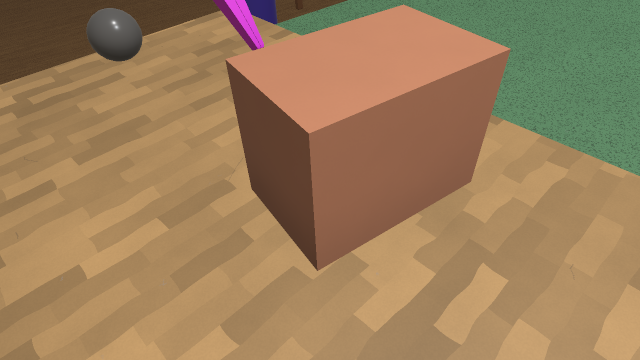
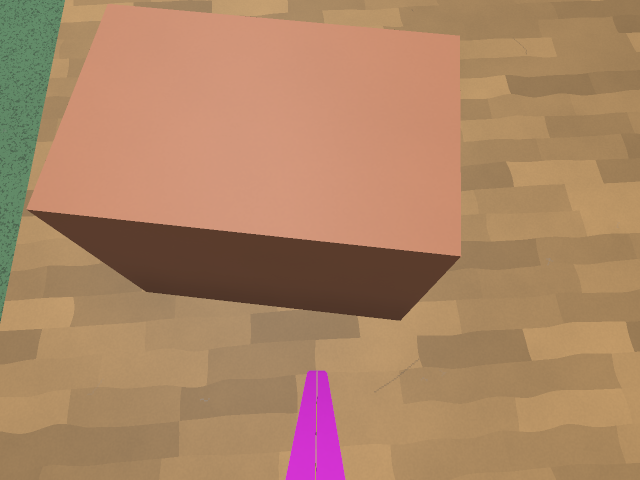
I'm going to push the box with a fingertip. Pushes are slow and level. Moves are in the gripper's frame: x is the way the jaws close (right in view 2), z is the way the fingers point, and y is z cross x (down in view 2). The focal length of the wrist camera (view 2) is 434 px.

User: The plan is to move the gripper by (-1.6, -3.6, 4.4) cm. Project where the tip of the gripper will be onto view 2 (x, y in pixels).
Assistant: (264, 162)

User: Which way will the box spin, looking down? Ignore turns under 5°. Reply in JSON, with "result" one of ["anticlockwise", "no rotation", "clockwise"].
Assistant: {"result": "no rotation"}

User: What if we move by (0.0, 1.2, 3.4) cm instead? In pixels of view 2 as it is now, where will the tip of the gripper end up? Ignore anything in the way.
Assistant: (317, 322)

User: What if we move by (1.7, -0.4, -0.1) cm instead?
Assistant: (390, 368)

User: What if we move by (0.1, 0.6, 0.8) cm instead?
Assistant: (321, 371)

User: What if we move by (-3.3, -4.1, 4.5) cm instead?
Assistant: (202, 144)

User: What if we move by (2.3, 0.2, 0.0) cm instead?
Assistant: (414, 386)

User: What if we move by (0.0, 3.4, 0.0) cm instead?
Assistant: (315, 469)
